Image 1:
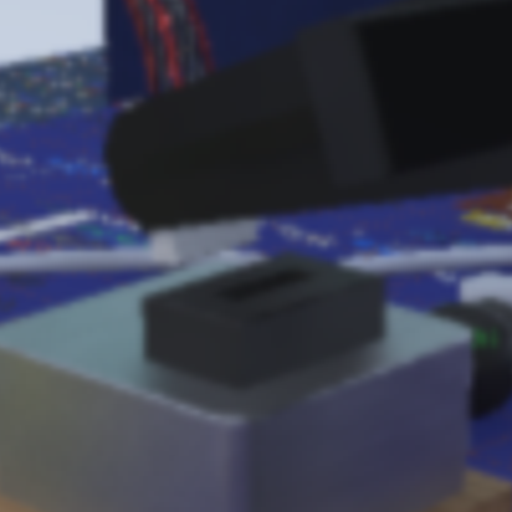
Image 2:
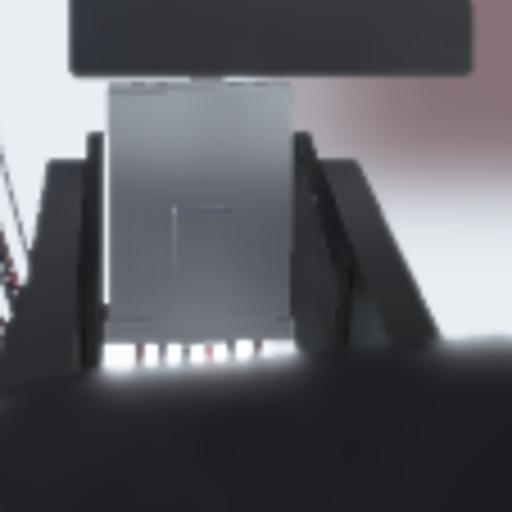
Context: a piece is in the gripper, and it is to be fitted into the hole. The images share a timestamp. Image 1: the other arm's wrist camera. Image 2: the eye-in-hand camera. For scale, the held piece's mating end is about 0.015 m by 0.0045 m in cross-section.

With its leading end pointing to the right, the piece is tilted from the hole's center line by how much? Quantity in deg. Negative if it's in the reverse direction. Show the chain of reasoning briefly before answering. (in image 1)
Leading end at (206, 252)
10 mm back along its center line: (196, 178)
If it were straight, that would be at (204, 179)
The difference has a component of 7.8 px to the left
At about 7.65 px/mm, that's 7.8 / 7.65 = 1.0 mm
Its back end leans asin(1.0 / 10) = 6° that way, so its leading end points to the right
Final answer: 6

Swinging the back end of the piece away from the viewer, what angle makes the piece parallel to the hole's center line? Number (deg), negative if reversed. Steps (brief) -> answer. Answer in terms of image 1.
If it were straight, the piece would be seen about 74° from end-on
It's seen about 80° from end-on
Its back end leans 80 - 74 = 6° away from the viewer, so its leading end points toward the viewer
Final answer: -6

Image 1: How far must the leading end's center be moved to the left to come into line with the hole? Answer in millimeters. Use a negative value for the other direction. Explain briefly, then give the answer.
Leading end at (206, 252), hole at (265, 284)
Gap along the axis ≈ 0.4 mm
Pushed straight in, it lands at (206, 255)
Its miss has a component of 58.8 px to the left
Scale that way ≈ 7.76 px/mm
Offset = 58.8 / 7.76 = 7.6 mm
Final answer: -7.6

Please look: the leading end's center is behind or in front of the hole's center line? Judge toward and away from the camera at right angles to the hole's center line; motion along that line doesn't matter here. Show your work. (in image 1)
Image 1: leading end at (206, 252), hole at (265, 284)
Image 2: leading end at (199, 83), hole at (263, 77)
Let g be the gap along the axis, d the offset away from image 1's camera, and s the offset to the right in image 1
s ≈ -7.6 mm
In image 1 it looks 4.2 mm out along the axis: 0.96 g + 0.29 d = 4.2
In image 2 it looks -5.3 mm across the axis (right is positive): -0.77 d - 0.64 s = -5.3
Solving: g = 0.4 mm, d = 13.2 mm
Final answer: behind
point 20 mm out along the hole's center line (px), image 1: (263, 128)
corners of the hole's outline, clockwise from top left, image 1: (209, 293), (292, 267), (320, 275), (237, 301)
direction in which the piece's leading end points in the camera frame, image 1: [0.16, 0.93, 0.34]
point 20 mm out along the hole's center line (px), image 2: (263, 351)
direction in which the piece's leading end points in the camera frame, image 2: [-0.01, -0.98, -0.19]
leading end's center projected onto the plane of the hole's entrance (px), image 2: (199, 78)
